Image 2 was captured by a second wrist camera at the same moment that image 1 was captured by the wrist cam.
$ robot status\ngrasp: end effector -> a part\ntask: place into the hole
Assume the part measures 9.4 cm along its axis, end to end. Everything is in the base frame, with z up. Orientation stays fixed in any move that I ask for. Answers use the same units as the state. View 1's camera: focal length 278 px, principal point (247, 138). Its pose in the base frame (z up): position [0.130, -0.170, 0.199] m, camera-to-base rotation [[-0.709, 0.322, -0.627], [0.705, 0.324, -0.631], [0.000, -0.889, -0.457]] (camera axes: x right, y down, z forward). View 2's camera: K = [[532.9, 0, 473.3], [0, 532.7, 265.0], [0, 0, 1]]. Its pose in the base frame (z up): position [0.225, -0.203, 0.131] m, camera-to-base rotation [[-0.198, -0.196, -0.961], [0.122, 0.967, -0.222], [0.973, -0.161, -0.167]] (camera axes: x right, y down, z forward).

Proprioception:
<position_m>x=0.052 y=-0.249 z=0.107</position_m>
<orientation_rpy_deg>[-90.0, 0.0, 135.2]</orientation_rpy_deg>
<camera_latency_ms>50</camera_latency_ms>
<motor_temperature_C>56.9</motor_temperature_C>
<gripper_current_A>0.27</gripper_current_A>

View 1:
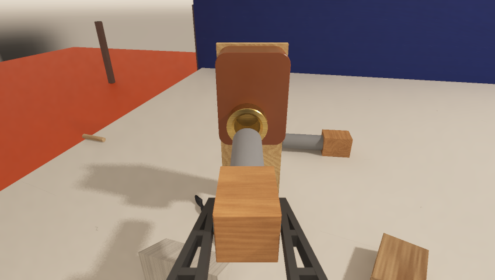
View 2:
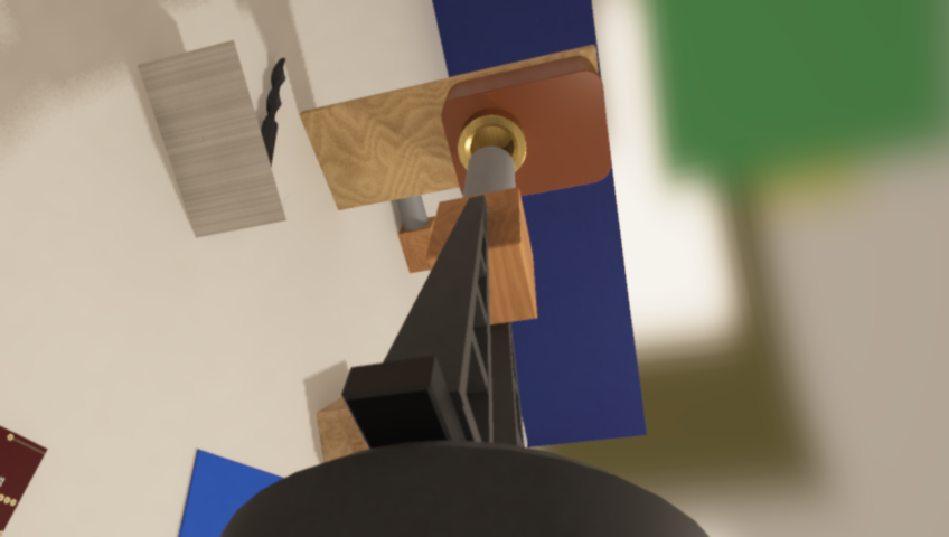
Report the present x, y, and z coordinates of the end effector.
x=0.052 y=-0.249 z=0.107
